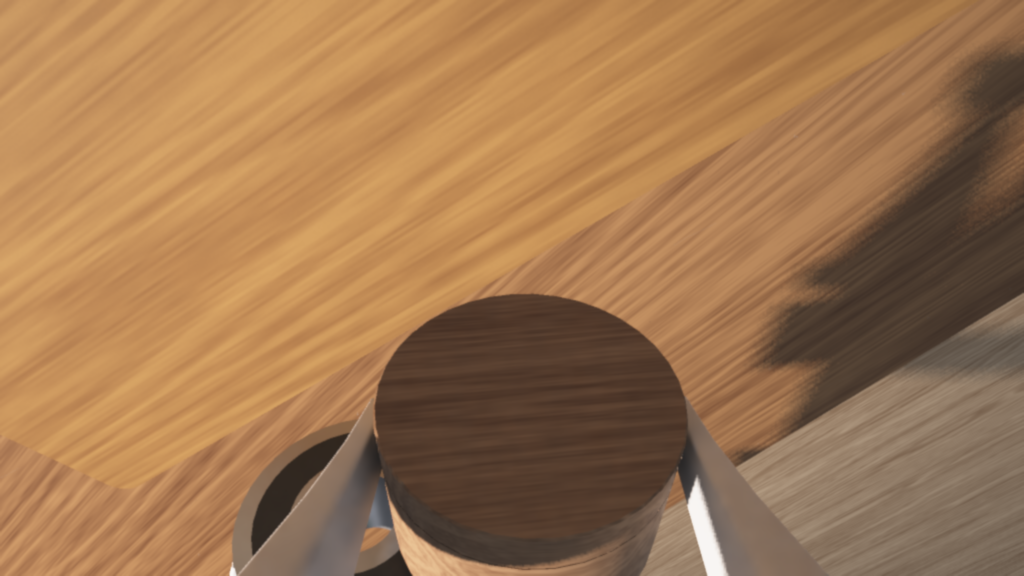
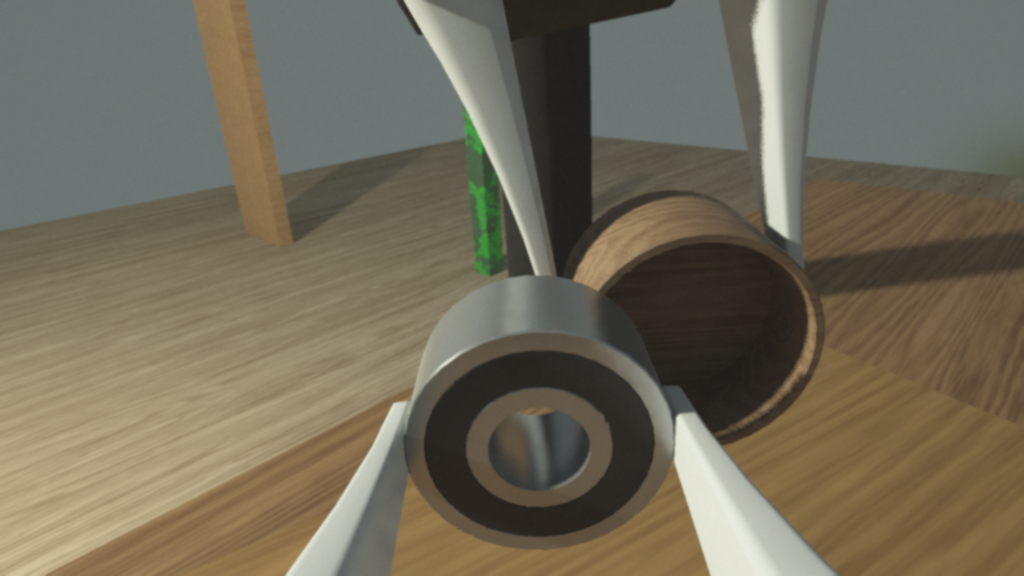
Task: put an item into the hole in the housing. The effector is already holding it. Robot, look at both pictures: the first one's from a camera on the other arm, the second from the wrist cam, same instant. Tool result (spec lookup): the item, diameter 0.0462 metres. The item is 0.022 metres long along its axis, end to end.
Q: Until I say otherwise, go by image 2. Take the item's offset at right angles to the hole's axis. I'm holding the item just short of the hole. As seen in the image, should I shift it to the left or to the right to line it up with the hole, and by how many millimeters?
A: To the right, 33.4 mm
